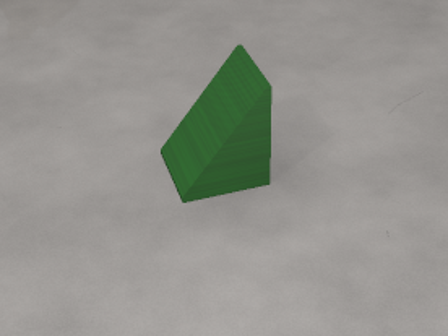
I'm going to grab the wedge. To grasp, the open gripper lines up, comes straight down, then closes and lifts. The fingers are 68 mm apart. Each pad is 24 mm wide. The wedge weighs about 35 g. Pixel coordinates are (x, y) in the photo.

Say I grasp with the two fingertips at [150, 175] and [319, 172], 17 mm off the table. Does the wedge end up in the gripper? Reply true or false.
false
